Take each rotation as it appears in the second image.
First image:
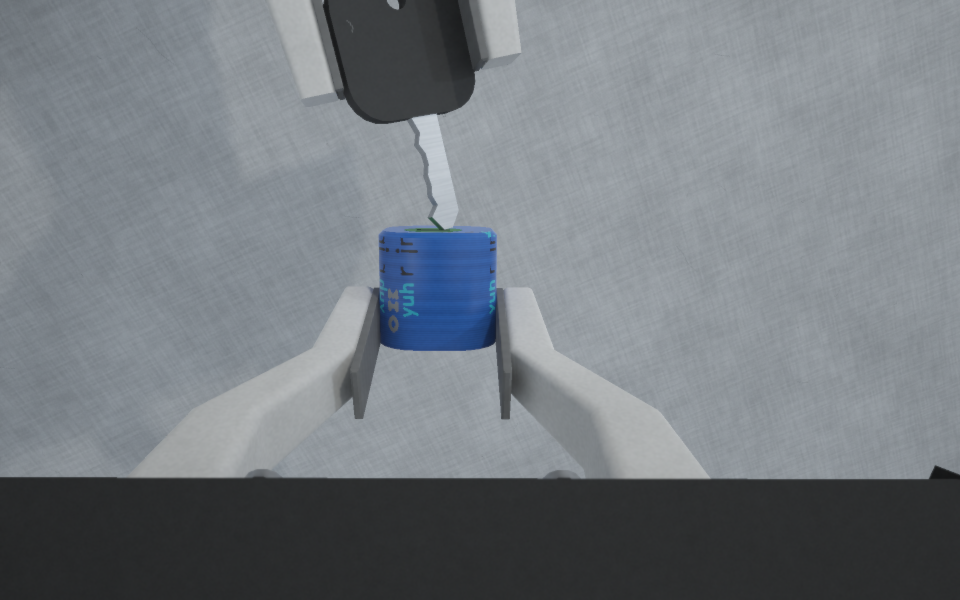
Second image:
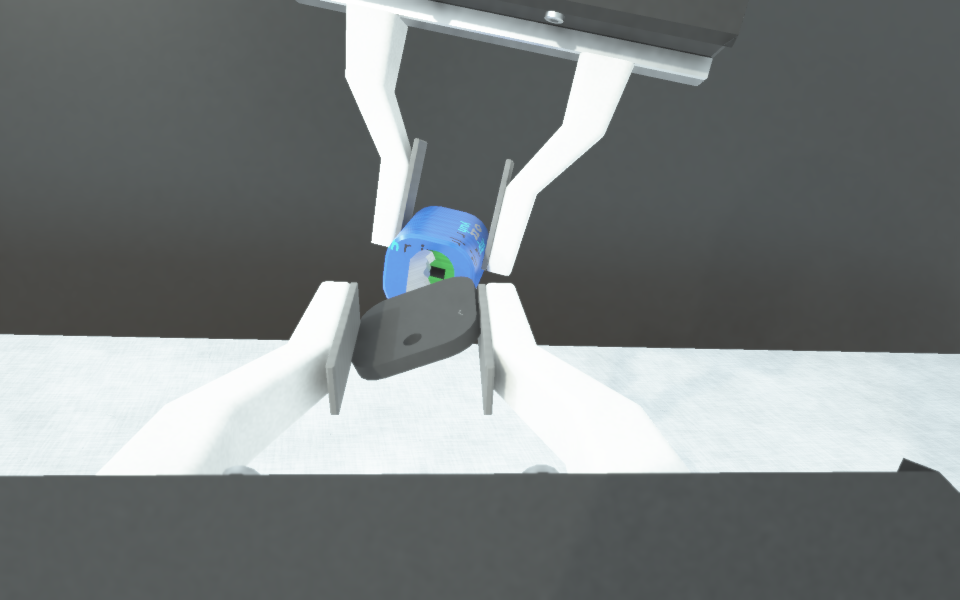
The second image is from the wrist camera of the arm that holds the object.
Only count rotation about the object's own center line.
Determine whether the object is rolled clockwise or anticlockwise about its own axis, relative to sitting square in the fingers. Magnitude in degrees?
Anticlockwise, 22°
